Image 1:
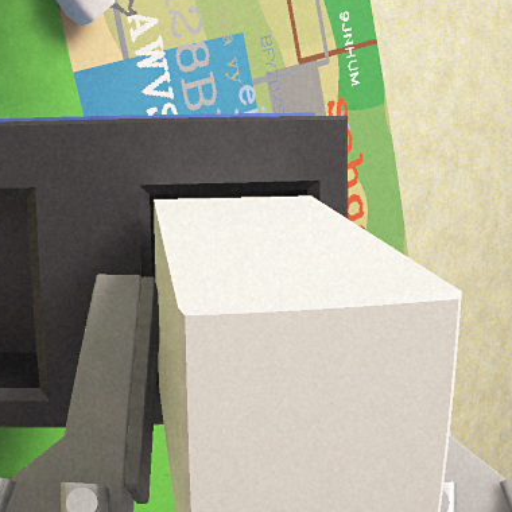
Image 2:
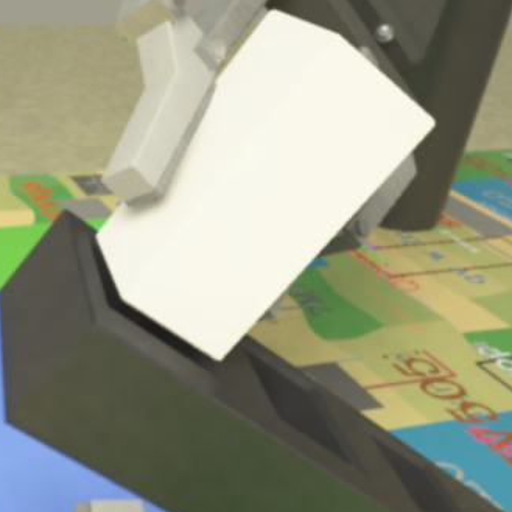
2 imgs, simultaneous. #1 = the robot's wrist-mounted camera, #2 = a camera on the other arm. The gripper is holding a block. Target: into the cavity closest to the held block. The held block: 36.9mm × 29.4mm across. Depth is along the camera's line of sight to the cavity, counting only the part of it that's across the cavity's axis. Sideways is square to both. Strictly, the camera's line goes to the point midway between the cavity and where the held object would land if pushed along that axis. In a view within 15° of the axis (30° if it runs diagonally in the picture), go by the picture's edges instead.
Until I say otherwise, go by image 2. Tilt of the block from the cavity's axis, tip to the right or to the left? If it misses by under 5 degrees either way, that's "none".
none
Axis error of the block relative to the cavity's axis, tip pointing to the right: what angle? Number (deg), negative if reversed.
2
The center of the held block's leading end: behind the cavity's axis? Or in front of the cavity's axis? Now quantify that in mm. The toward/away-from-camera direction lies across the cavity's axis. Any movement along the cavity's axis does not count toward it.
0.0 mm
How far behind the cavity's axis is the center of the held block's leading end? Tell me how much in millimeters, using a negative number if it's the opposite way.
0.0
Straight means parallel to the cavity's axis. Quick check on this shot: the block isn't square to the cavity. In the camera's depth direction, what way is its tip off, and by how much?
Toward the camera, 2°
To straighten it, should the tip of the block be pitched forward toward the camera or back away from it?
The tip should be pitched back away from the camera.
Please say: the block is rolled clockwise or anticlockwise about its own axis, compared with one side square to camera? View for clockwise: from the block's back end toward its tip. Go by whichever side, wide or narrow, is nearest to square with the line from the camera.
anticlockwise
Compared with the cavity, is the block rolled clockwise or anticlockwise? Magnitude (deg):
1 degree clockwise
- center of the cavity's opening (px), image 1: [232, 291]
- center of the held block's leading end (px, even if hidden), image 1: [233, 293]
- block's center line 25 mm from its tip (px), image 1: [255, 337]
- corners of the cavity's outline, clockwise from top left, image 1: [149, 195], [309, 190], [310, 379], [157, 388]
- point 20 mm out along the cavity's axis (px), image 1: [247, 319]
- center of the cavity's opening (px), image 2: [149, 300]
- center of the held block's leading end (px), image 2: [153, 296]
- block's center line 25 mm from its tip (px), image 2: [221, 215]
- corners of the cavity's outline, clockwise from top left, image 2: [92, 235], [178, 294], [213, 371], [113, 306]
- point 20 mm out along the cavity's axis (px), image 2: [205, 238]
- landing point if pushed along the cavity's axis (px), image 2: [149, 300]
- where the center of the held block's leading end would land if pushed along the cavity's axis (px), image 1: [232, 291]
